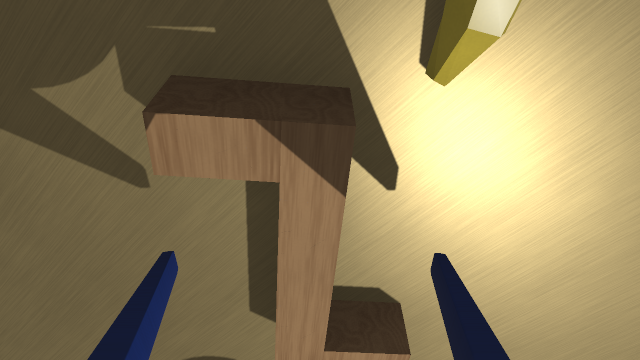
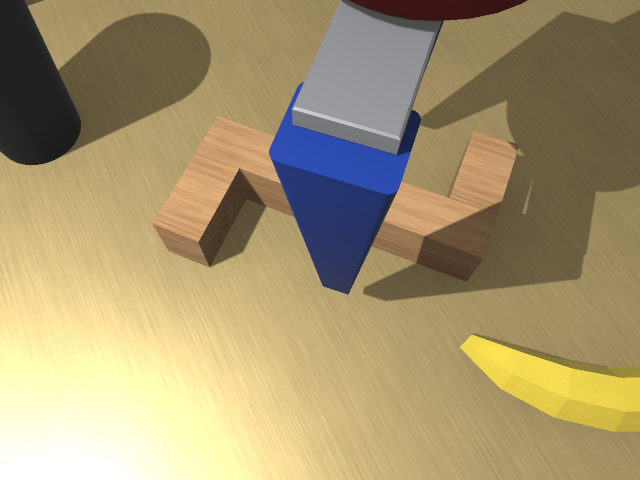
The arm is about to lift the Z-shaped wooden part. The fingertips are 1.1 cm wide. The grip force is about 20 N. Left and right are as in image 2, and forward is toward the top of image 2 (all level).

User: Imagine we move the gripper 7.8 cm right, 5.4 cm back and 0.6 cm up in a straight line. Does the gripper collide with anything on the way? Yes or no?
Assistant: No
